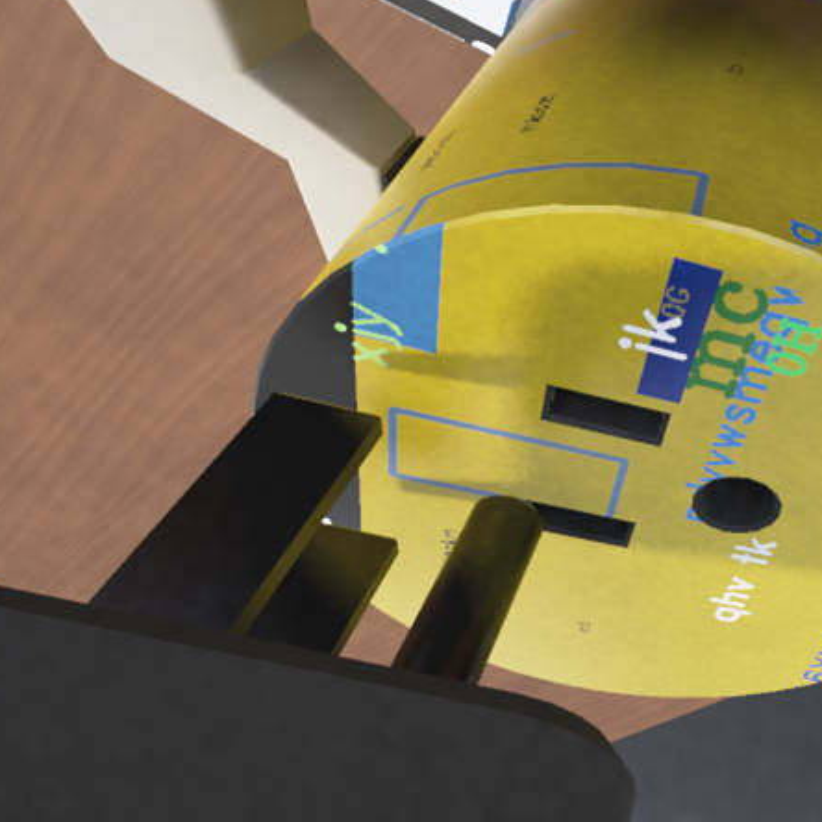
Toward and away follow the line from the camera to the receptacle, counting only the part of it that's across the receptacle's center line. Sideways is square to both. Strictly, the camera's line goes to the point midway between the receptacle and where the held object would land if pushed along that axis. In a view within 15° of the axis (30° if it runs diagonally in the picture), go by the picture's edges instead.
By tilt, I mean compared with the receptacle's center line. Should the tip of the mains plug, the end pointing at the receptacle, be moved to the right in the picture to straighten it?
No
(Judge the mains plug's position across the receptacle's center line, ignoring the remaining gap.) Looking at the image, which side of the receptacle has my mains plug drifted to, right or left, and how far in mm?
Left, 15.2 mm
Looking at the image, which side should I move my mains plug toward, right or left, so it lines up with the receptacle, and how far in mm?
Right, 15.2 mm
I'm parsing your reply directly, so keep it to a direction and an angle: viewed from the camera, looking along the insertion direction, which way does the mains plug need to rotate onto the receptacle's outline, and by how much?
clockwise 5°
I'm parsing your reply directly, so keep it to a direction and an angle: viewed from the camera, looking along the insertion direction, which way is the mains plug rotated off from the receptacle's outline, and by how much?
counterclockwise 5°
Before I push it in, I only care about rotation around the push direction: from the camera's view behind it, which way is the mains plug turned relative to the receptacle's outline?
Counterclockwise
